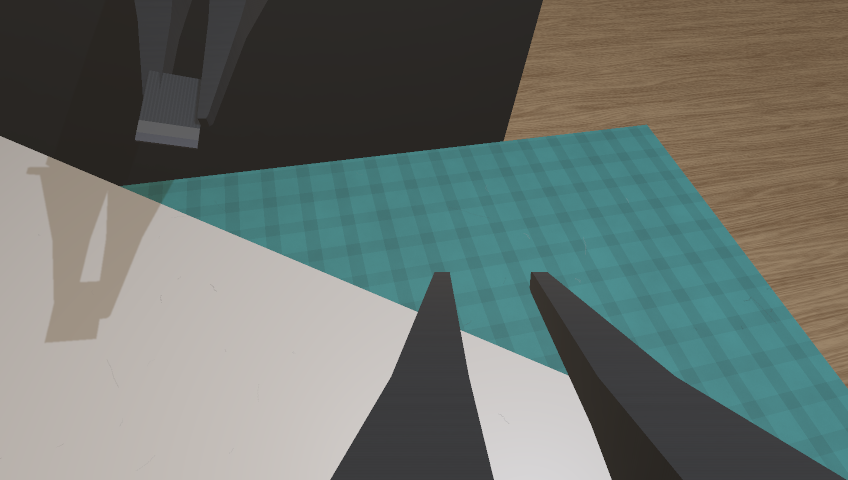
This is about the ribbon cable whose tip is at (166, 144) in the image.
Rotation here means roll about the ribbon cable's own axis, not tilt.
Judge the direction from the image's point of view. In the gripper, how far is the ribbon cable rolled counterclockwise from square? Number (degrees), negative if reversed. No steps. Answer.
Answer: -17
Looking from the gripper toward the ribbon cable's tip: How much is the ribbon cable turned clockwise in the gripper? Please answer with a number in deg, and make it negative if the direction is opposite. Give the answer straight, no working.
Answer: -17
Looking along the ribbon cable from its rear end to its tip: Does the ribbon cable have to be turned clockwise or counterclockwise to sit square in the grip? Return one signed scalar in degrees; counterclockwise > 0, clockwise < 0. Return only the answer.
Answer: -17
